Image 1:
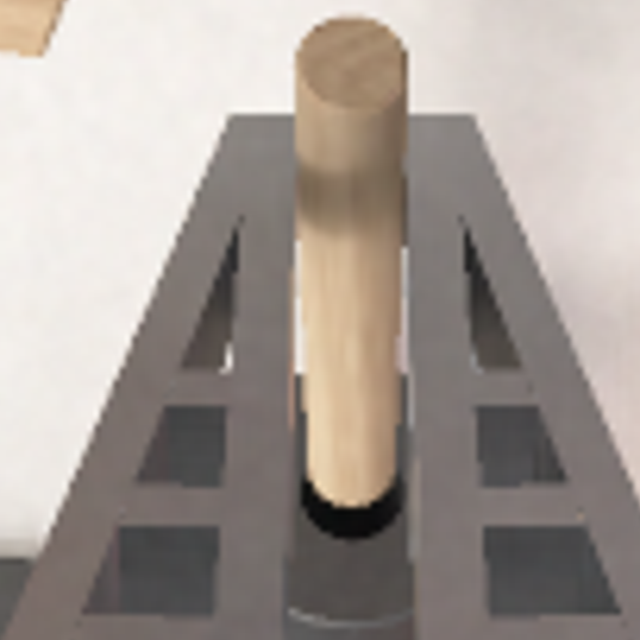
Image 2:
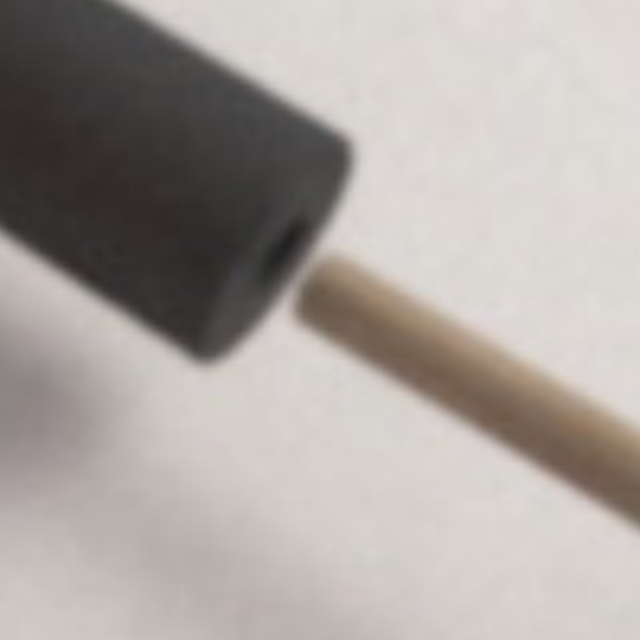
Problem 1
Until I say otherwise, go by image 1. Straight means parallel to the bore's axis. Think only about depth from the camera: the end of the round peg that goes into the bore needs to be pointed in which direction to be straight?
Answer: Toward the camera
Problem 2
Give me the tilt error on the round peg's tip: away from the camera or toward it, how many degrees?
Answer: Away from the camera, 2°
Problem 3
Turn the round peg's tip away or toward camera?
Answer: toward
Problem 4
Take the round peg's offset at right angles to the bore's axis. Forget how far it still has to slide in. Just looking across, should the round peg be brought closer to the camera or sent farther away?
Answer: closer
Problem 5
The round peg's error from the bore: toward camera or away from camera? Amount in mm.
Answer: Away from camera, 1 mm.
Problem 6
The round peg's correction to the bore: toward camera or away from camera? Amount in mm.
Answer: Toward camera, 1 mm.
